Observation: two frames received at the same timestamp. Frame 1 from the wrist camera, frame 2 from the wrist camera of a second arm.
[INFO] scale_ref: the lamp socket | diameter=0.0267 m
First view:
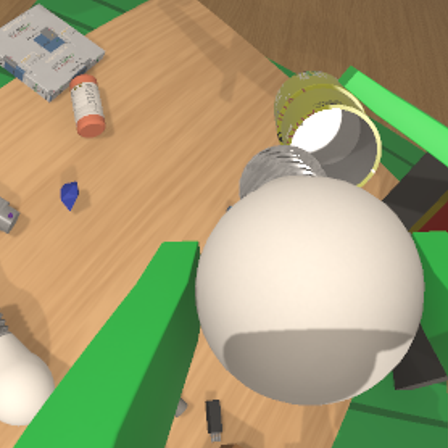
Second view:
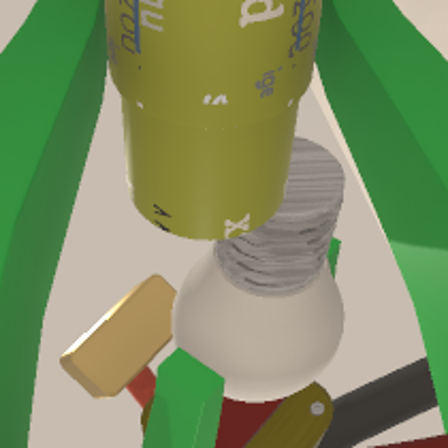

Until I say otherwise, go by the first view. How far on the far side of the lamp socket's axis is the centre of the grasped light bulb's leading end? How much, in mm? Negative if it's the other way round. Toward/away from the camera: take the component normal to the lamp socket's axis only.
+2.9
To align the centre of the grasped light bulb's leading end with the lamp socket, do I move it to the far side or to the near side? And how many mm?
near side, 2.9 mm
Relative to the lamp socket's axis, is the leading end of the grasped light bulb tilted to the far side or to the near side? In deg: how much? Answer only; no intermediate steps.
near side, 1 degree
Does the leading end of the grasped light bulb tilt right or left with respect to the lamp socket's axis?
left
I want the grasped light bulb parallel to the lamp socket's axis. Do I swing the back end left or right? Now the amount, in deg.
left, 2 degrees
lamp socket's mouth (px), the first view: (334, 151)
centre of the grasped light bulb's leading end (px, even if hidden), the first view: (282, 184)
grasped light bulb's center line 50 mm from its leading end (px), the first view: (306, 278)
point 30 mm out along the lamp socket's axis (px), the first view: (352, 189)
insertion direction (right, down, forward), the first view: [-0.02, -0.49, 0.87]
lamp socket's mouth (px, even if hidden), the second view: (207, 178)
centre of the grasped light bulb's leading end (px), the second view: (284, 171)
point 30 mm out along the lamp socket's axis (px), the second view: (203, 270)
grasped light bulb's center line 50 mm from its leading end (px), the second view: (259, 310)
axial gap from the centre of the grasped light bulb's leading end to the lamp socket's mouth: 6.5 mm
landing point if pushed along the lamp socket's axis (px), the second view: (288, 148)
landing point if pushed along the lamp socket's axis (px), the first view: (281, 176)
